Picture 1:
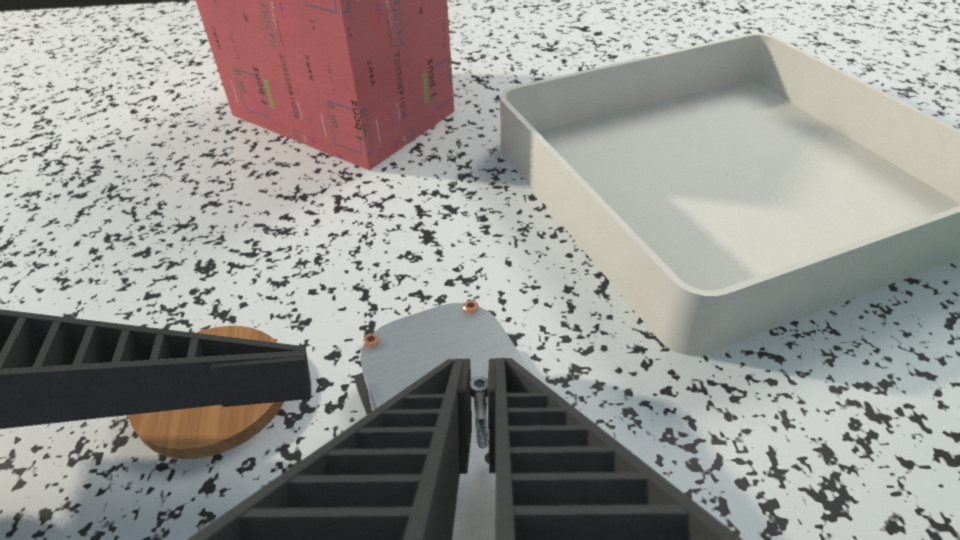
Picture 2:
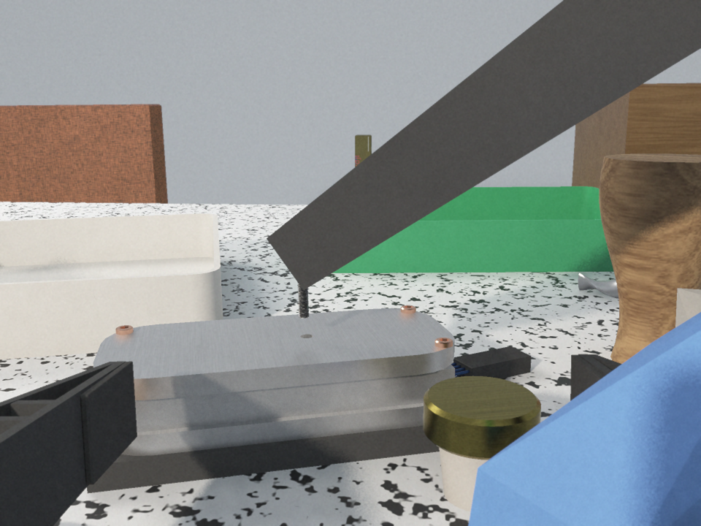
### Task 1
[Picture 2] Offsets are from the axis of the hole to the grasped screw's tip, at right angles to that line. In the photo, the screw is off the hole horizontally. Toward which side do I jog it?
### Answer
The right side
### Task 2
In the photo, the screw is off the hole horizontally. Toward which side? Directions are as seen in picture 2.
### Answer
The left side
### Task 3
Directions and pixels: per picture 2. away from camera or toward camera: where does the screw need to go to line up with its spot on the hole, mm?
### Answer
away from camera, 2.0 mm
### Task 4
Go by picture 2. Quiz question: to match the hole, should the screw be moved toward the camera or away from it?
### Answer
Away from it
